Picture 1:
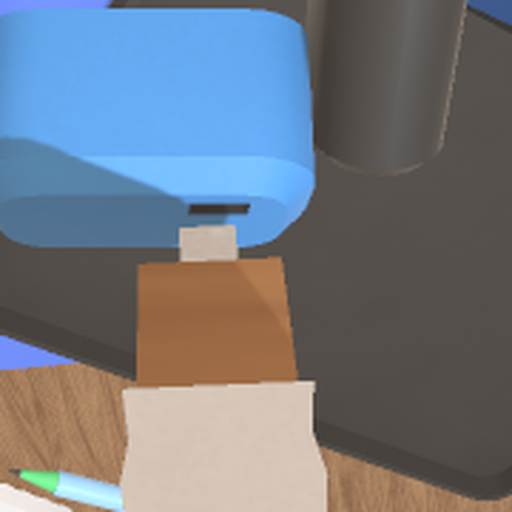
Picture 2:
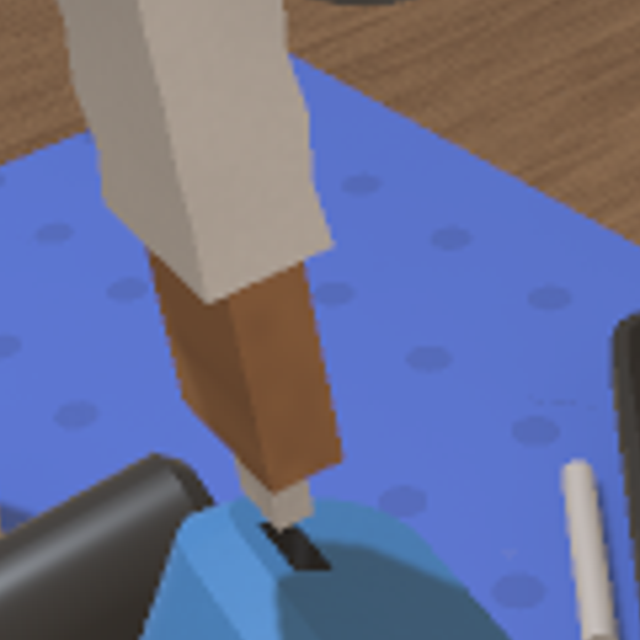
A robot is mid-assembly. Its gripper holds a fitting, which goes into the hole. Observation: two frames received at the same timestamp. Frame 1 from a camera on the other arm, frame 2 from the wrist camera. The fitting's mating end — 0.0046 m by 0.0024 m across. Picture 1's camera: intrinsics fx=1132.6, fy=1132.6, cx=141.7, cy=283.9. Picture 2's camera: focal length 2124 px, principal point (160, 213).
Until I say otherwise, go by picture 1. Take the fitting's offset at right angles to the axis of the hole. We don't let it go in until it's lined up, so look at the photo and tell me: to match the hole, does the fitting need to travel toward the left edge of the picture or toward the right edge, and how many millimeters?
Toward the right edge, 1.0 mm
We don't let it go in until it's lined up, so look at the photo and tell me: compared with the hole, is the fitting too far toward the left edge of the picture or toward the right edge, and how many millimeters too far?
Toward the left edge, 1.0 mm
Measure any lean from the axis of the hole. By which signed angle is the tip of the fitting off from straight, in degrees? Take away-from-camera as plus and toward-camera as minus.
+31°
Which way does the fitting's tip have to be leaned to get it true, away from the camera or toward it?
Toward
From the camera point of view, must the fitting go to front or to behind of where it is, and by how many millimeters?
To behind, 3.2 mm
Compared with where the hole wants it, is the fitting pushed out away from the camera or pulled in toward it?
Pulled in
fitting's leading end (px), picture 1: (207, 237)
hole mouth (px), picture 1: (218, 209)
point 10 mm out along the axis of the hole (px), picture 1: (221, 321)
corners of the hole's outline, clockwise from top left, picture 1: (189, 203), (250, 203), (247, 215), (188, 215)
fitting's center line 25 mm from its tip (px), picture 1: (222, 480)
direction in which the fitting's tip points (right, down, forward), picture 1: [0.00, -0.68, 0.74]
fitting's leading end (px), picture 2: (278, 503)
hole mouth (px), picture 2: (295, 546)
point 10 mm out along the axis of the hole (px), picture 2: (347, 403)
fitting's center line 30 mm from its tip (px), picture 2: (178, 63)
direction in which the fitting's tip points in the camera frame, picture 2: [0.20, 0.83, 0.52]
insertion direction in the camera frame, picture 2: [-0.29, 0.90, 0.32]
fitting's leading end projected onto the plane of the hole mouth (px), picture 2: (259, 555)
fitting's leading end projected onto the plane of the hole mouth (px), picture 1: (206, 196)
